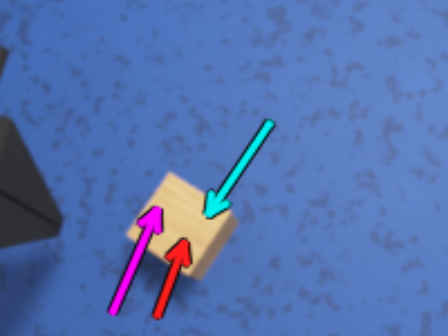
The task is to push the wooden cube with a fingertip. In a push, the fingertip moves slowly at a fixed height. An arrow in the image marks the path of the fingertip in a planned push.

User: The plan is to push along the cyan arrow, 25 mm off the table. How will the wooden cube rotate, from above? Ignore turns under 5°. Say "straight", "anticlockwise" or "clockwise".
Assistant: clockwise
